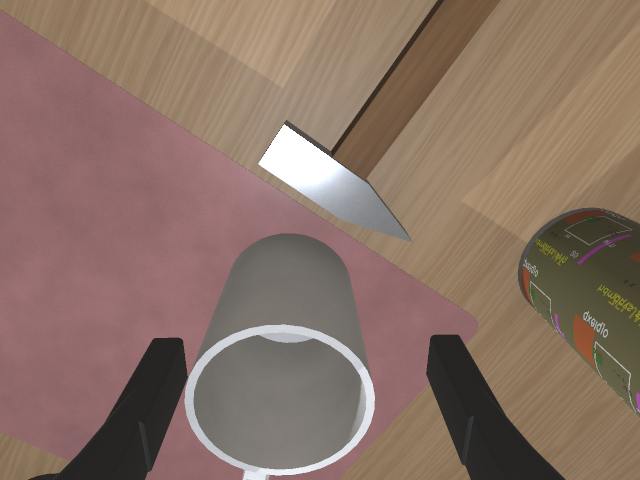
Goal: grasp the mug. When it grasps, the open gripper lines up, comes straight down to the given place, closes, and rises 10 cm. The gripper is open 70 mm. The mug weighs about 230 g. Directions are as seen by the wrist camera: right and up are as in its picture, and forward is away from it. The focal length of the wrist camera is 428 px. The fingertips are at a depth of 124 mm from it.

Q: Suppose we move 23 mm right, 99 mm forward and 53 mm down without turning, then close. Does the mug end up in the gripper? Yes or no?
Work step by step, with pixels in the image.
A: Open fingertips: [290, 407] and [424, 405]
Their height above the table: 61 mm
Way in: a finger hits the mug at [268, 468].
Answer: No
